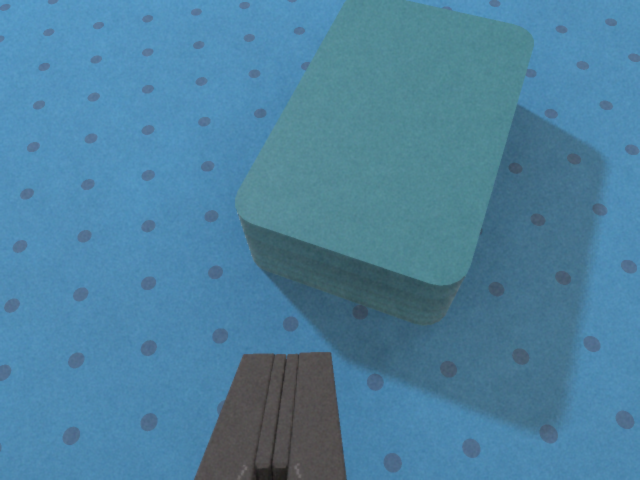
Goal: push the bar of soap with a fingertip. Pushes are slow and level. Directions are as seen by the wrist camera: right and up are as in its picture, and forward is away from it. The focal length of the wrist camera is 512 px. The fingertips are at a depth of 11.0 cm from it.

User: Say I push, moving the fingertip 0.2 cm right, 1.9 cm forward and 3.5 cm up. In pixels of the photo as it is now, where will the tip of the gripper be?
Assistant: [301, 220]

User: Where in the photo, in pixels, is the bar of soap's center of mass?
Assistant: [392, 144]

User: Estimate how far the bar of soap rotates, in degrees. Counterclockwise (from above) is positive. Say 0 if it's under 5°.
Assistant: -6
